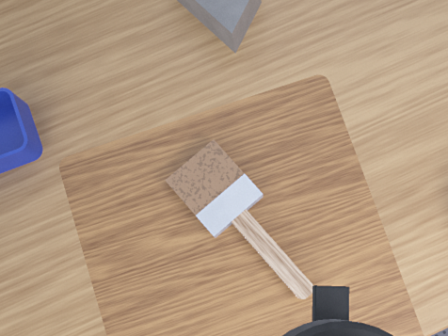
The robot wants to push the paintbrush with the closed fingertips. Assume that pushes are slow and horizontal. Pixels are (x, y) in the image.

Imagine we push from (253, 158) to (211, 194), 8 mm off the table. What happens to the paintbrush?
It slides, and turns counterclockwise by about 25° (seen from above).
